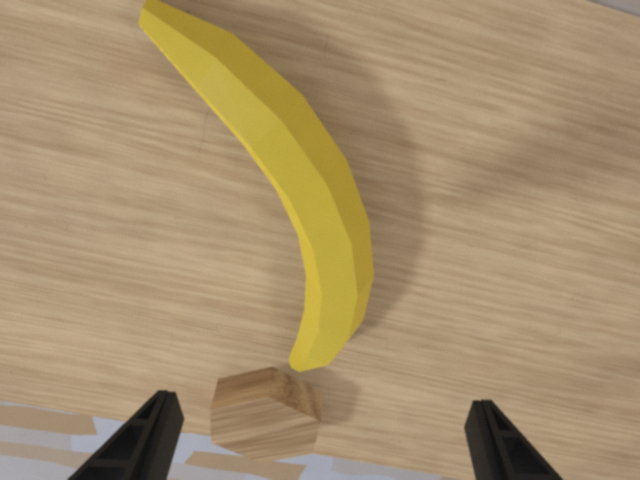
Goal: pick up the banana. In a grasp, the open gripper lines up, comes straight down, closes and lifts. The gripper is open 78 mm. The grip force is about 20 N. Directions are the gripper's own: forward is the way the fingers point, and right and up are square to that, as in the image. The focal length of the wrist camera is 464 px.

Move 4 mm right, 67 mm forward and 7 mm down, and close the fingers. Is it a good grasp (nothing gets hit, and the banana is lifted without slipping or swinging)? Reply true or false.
true

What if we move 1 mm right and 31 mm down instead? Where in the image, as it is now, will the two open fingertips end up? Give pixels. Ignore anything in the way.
(201, 462) and (450, 470)

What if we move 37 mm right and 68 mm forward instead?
(324, 253) and (528, 256)

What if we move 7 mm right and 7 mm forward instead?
(210, 384) and (486, 392)

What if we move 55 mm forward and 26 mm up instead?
(211, 215) and (446, 218)
